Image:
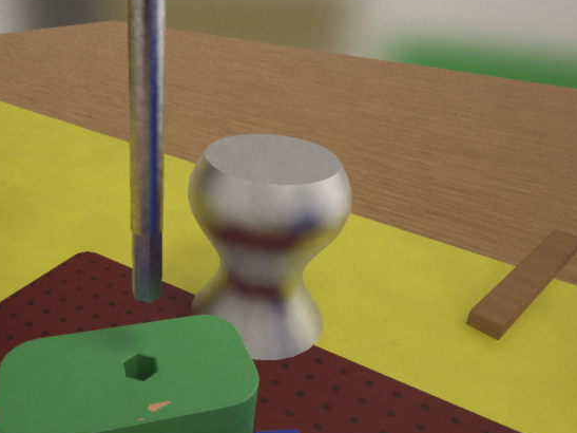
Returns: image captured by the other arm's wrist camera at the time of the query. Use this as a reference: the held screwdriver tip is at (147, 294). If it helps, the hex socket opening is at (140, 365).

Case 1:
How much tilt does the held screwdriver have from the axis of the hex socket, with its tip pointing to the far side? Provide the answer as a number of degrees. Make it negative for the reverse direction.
-4
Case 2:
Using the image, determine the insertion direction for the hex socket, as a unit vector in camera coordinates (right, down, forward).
[-0.04, 0.92, 0.39]
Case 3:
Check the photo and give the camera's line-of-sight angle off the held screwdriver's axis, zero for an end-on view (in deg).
56°
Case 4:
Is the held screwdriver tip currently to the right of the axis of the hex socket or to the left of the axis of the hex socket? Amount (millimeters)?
right, 0.8 mm
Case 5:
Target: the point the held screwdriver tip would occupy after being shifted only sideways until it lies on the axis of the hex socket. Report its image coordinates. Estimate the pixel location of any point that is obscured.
(140, 310)
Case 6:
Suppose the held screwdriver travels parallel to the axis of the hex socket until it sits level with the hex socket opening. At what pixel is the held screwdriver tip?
(146, 348)
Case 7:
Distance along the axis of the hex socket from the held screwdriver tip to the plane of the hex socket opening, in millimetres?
9.4 mm
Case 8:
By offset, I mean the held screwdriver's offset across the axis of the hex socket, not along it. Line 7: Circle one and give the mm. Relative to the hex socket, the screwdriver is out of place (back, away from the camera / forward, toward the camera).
Back, away from the camera, 3.1 mm
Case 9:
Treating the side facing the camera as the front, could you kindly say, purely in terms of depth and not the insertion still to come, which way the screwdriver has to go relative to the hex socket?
Toward the front
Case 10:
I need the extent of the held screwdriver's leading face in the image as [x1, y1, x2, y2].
[132, 286, 161, 303]
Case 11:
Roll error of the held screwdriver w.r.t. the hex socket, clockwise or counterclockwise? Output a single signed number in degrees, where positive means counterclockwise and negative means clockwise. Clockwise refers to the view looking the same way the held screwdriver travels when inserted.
0
